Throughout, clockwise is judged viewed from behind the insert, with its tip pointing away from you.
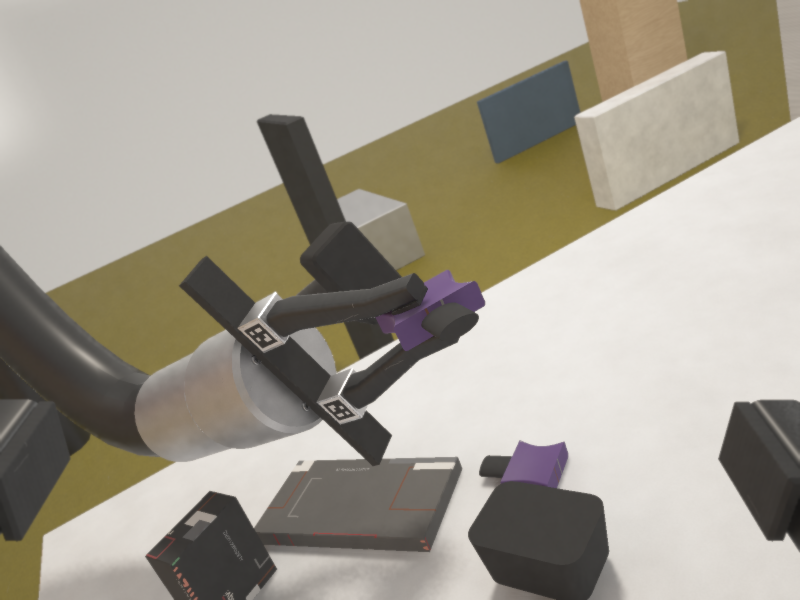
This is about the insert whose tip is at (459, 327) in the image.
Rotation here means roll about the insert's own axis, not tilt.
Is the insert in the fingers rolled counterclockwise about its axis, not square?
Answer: yes
